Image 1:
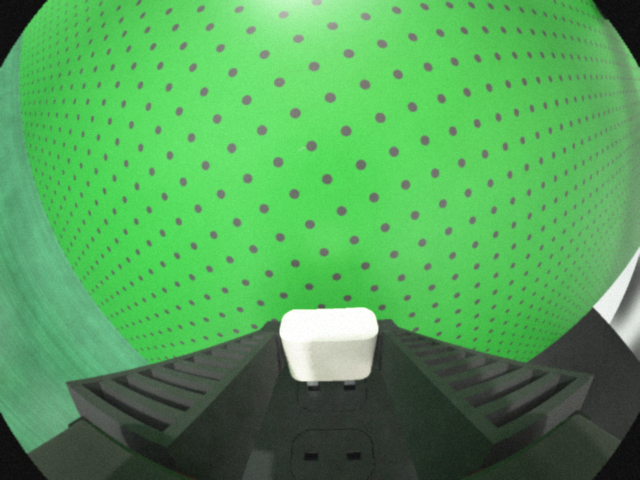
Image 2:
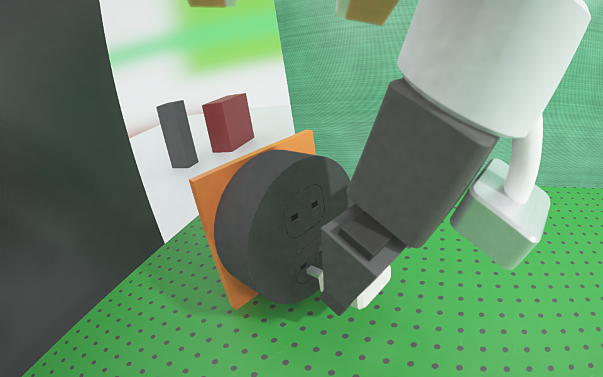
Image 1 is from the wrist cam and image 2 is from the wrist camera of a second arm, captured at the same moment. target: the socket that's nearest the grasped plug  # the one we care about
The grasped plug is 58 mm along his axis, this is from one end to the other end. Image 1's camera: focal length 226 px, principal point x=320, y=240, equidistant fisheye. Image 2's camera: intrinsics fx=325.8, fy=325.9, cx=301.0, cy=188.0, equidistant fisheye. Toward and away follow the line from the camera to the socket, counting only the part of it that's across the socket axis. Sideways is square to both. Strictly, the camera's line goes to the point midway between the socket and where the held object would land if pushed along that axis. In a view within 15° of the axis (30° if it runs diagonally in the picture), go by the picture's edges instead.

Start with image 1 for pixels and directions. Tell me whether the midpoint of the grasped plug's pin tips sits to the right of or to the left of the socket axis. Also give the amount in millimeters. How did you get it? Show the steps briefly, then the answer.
Tip at x=331, y=383, socket at x=331, y=387
Gap along the axis ≈ 4.6 mm
Pushed straight in, it lands at x=331, y=386
Its miss has a component of 0.8 px to the left
Scale that way ≈ 1.61 px/mm
Offset = 0.8 / 1.61 = 0.5 mm
=> Left, 0.5 mm

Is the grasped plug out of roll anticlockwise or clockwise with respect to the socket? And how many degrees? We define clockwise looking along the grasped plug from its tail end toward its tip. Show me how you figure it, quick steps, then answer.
Across its tip, its midline runs from x=307, y=383 to x=354, y=381
Matched to the socket, that would run from x=307, y=383 to x=354, y=381
So it's rolled about 0°
=> 0°

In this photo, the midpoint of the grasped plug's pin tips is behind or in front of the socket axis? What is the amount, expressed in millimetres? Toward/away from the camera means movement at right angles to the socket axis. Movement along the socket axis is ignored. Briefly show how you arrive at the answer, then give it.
Image 1: tip at x=331, y=383, socket at x=331, y=387
Image 2: tip at x=317, y=261, socket at x=313, y=259
Let g be the gap along the axis, d the offset away from image 1's camera, and s the offset to the right in image 1
s ≈ -0.5 mm
In image 1 it looks 2.9 mm out along the axis: 0.46 g + 0.89 d = 2.9
In image 2 it looks 4.2 mm out along the axis: 0.81 g + 0.43 d - 0.4 s = 4.2
Solving: g = 4.4 mm, d = 1.0 mm
=> Behind, 1.0 mm

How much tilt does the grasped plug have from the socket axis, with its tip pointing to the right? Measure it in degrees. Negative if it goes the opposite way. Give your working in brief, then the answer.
Tip at x=331, y=383
50 mm back along its center line: x=329, y=331
If it were straight, that would be at x=331, y=331
The difference has a component of 2.0 px to the left
At about 2.19 px/mm, that's 2.0 / 2.19 = 0.9 mm
Its tail end leans asin(0.9 / 50) = 1° that way, so its tip points to the right
=> 1
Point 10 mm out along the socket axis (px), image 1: x=331, y=380
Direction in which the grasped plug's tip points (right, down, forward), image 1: [0.05, 0.91, 0.42]
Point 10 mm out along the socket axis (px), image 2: x=322, y=263
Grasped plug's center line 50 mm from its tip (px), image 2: x=369, y=283
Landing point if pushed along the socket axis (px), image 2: x=313, y=260
